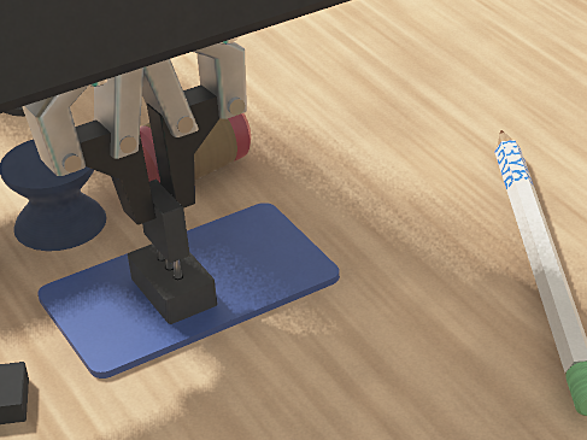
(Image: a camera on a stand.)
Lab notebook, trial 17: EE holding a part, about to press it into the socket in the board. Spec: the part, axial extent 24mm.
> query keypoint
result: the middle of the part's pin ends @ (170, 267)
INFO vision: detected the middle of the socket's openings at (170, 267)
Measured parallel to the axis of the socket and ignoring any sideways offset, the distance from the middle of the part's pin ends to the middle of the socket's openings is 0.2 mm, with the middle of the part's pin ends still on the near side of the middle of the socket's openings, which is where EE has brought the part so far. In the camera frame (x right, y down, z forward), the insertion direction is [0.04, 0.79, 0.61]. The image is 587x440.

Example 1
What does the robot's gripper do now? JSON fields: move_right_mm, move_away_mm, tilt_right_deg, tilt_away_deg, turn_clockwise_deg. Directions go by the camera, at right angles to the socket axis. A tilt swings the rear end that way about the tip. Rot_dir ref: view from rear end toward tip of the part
{"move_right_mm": 0.1, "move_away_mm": 0.2, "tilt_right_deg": 0, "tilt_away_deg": 0, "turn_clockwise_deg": 0}

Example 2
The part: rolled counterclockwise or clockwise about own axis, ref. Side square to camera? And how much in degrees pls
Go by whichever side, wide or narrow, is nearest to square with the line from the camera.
counterclockwise, 21 degrees

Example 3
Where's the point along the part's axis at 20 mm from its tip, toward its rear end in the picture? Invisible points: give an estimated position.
(161, 207)

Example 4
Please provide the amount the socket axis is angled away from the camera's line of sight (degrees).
53 degrees

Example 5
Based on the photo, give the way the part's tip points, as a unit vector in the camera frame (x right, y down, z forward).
[0.05, 0.79, 0.61]

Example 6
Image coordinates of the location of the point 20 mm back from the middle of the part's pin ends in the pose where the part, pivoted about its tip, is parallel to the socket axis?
(161, 207)

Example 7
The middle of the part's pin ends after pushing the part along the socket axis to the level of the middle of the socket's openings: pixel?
(170, 267)

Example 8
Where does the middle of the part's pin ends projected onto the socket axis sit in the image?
(170, 266)
